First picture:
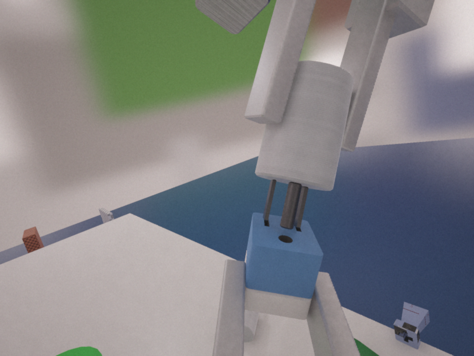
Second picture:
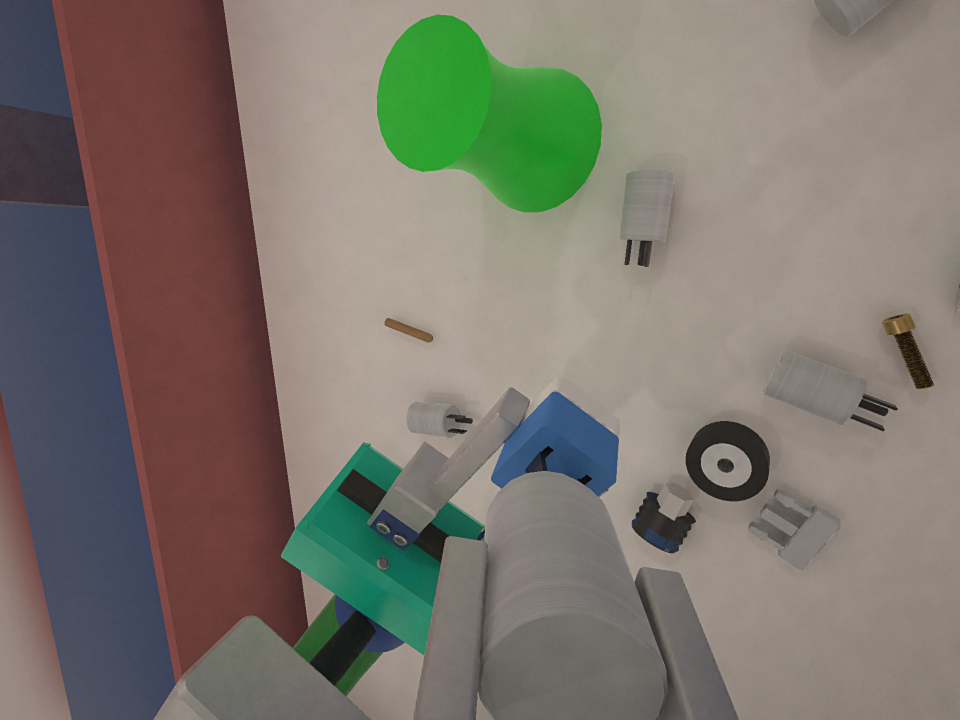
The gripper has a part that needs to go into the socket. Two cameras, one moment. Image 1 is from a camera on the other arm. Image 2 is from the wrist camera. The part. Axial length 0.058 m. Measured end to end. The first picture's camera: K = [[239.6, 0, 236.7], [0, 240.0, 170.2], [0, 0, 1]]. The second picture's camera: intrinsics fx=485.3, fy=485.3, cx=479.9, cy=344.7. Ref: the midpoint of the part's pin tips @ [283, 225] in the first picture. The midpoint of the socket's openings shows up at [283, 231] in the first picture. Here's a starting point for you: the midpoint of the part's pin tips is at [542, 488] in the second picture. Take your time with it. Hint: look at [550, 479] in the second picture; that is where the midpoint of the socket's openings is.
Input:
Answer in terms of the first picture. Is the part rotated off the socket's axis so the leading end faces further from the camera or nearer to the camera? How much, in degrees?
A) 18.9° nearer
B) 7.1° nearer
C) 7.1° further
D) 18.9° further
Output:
A
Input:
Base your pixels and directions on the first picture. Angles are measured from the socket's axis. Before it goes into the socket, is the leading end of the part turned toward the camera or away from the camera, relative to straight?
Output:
toward
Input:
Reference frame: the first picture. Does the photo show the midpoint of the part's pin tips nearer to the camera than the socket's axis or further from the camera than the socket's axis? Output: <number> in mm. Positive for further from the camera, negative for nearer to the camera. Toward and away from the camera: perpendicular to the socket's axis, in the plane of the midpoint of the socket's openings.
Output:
-1.7
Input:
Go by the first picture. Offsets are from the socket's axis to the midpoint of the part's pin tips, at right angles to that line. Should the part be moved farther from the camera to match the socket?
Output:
Yes
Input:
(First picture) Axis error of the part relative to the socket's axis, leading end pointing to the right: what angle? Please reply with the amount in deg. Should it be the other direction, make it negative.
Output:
-0.1
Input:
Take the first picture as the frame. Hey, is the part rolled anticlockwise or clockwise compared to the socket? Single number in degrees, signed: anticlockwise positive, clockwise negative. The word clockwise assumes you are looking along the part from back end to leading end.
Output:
0.5
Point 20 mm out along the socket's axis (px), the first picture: [293, 181]
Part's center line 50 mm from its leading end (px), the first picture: [309, 98]
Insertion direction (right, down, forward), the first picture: [-0.14, 0.96, 0.25]
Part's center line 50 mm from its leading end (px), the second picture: [565, 646]
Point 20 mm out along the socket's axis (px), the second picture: [536, 536]
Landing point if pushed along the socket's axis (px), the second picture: [544, 480]
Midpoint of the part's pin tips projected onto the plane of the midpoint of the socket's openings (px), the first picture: [281, 232]
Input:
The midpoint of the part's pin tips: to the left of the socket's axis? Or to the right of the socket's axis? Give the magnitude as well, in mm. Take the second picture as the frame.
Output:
Left, 1.5 mm
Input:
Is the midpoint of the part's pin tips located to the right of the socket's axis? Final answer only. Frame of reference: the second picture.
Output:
No
